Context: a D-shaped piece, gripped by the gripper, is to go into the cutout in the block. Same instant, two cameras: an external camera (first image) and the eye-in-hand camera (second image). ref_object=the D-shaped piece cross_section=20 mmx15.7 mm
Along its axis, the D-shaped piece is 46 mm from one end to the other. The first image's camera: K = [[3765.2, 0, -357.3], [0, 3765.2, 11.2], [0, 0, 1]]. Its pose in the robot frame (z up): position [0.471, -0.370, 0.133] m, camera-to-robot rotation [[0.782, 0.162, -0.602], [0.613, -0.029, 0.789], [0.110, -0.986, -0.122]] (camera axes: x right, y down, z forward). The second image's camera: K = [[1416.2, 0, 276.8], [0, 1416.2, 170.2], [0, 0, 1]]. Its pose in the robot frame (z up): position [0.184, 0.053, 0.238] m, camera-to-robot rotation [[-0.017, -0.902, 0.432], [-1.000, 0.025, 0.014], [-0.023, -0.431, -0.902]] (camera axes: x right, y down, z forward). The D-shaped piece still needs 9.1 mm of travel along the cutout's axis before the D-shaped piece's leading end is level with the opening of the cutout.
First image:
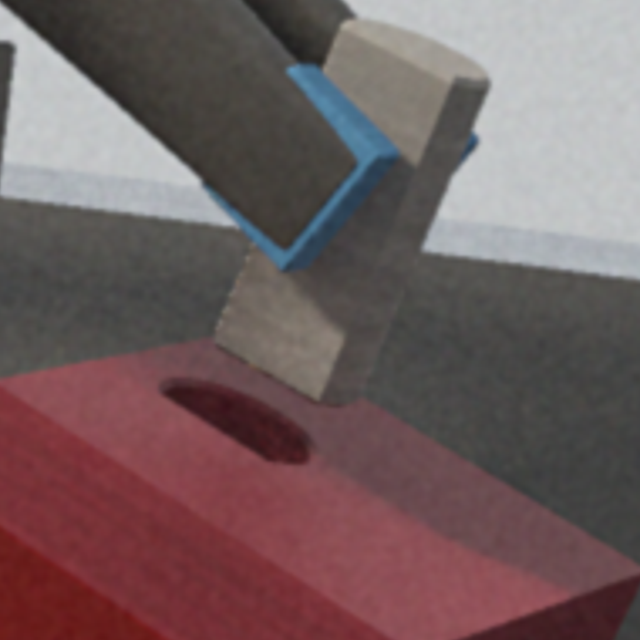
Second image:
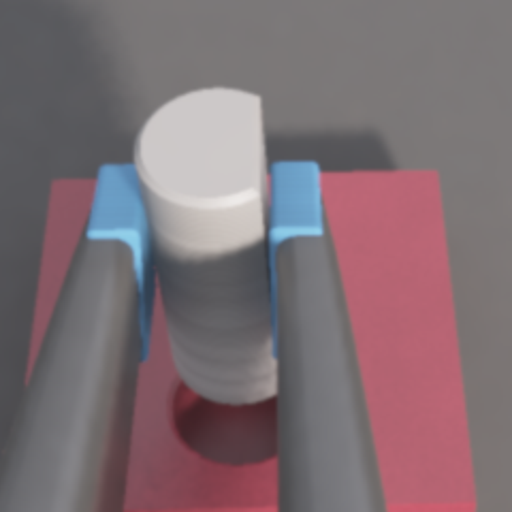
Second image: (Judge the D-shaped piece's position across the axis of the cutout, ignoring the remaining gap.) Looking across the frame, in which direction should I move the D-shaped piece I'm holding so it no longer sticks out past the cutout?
To the left.

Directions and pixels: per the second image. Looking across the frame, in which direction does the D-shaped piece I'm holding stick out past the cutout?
To the right.

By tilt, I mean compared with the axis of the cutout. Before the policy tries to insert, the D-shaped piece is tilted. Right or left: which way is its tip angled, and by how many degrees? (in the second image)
Right, 2 degrees

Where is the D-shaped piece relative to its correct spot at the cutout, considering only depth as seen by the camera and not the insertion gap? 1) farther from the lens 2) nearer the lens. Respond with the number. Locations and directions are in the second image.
1

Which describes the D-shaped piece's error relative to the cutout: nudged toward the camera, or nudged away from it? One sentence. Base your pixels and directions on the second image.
It's nudged away from the camera.
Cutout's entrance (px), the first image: (237, 420)
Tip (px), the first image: (283, 373)
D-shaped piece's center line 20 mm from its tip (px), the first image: (341, 234)
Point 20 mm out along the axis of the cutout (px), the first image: (296, 285)
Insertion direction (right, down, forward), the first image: [-0.33, 0.90, 0.29]
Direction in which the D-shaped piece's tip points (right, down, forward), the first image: [-0.33, 0.91, 0.26]
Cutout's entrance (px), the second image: (239, 402)
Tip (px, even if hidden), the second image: (240, 348)
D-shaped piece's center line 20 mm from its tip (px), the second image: (229, 268)
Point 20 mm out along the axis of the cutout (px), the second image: (232, 323)
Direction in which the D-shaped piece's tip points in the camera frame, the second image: [0.05, 0.65, 0.76]
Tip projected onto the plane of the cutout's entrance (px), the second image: (242, 383)
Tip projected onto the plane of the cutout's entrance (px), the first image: (256, 434)
